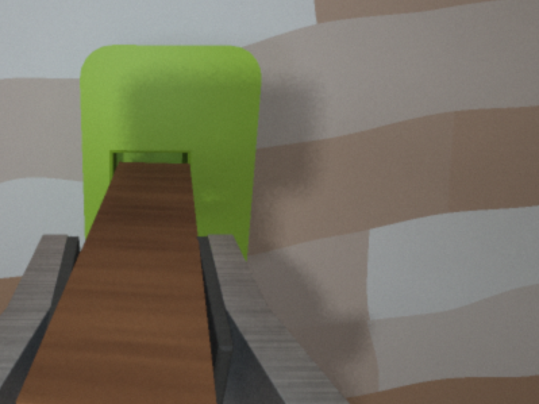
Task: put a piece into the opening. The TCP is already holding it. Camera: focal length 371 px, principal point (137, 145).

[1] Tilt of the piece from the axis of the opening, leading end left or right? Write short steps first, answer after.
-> Leading end at (153, 195)
50 mm back along its center line: (140, 300)
If it were straight, that would be at (160, 287)
The difference has a component of 20.8 px left
At about 5.04 px/mm, that's 20.8 / 5.04 = 4.1 mm
Its tail end leans asin(4.1 / 50) = 5° that way, so its leading end points right
Answer: Right
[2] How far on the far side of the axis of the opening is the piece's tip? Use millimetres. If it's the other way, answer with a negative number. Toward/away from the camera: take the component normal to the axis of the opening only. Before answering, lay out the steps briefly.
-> Leading end at (153, 195), opening at (149, 189)
Gap along the axis ≈ 4.5 mm
Pushed straight in, it lands at (153, 190)
Its miss has a component of 1.2 px away from the camera
Scale that way ≈ 2.78 px/mm
Offset = 1.2 / 2.78 = 0.4 mm
Answer: 0.4
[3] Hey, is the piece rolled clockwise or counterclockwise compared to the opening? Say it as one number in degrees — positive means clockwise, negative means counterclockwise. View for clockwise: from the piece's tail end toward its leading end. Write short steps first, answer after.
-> Across its leading end, its midline runs from (119, 193) to (188, 196)
Matched to the opening, that would run from (119, 193) to (188, 196)
So it's rolled about 0°
Answer: 0
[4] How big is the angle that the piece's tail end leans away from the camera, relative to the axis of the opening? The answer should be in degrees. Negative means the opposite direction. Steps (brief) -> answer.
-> If it were straight, the piece would be seen about 21° from end-on
It's seen about 25° from end-on
Its tail end leans 25 - 21 = 4° away from the camera, so its leading end points toward the camera
Answer: 4
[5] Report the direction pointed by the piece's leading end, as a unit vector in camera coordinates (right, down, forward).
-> [0.10, -0.29, 0.95]
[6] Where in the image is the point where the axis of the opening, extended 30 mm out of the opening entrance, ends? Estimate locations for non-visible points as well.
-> (151, 229)
